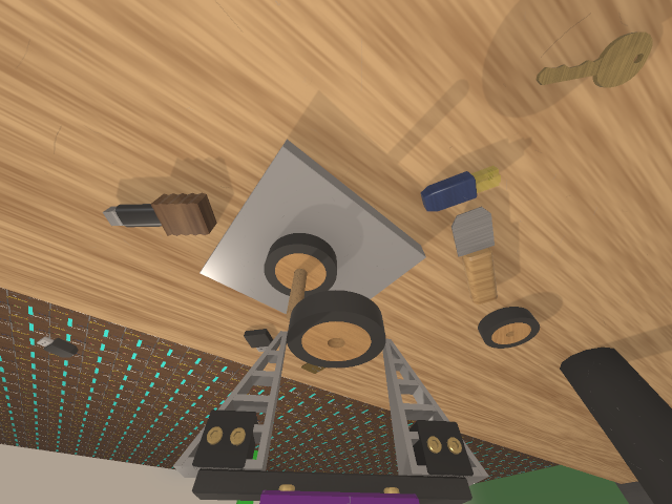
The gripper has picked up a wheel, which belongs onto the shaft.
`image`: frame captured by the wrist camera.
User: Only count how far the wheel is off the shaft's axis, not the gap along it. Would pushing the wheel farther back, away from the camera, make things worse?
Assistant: No
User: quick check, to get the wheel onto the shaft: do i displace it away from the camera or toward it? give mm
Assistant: away from the camera, 6.3 mm
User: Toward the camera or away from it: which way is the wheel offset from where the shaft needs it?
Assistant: Toward
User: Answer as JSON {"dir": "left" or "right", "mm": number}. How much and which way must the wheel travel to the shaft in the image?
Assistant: {"dir": "left", "mm": 25.0}
